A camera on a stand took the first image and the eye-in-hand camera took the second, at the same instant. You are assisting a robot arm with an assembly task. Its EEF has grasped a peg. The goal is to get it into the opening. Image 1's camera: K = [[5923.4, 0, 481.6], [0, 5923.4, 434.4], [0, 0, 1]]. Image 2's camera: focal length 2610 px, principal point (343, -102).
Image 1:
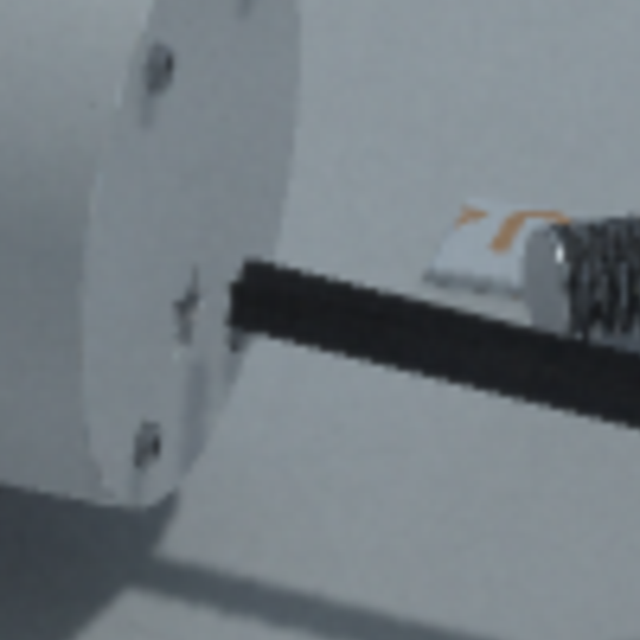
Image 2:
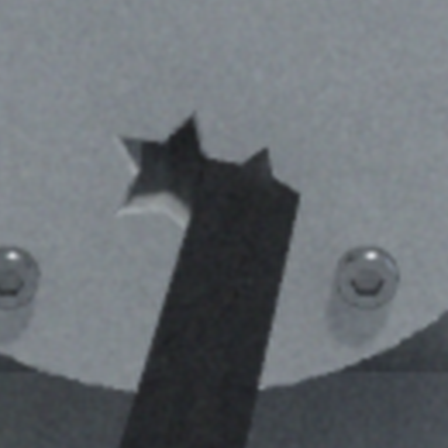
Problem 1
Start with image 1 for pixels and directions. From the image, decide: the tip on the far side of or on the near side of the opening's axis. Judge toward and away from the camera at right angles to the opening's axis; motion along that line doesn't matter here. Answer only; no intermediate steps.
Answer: Far side
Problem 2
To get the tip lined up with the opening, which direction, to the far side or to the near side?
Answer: Near side
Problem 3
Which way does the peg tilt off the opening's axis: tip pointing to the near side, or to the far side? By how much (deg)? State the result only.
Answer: Far side, 4°
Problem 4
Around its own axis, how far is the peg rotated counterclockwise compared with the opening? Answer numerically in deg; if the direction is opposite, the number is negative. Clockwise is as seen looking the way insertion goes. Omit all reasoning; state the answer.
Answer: -3
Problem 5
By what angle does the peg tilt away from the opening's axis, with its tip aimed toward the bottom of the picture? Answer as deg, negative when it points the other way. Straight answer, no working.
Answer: -3
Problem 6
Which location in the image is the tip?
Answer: (239, 294)
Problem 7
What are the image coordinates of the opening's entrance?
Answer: (188, 316)
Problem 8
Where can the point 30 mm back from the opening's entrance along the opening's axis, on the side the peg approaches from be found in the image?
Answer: (432, 364)
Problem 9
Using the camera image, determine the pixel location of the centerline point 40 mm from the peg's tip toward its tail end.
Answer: (553, 372)
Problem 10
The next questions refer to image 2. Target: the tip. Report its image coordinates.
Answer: (248, 189)
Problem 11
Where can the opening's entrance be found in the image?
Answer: (174, 175)
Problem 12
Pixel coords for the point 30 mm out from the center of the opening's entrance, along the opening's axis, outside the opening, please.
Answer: (154, 339)
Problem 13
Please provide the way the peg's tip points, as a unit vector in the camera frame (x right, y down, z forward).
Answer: [0.08, -0.32, 0.94]
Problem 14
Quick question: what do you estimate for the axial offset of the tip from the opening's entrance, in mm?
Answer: 3.8 mm
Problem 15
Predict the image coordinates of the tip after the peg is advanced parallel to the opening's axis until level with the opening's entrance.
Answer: (249, 171)
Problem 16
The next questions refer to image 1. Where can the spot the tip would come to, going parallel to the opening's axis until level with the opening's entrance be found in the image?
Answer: (208, 288)
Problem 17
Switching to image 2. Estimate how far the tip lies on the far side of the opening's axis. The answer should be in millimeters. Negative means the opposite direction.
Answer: -1.0
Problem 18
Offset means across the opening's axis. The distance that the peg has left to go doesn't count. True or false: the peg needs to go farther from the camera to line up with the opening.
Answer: True
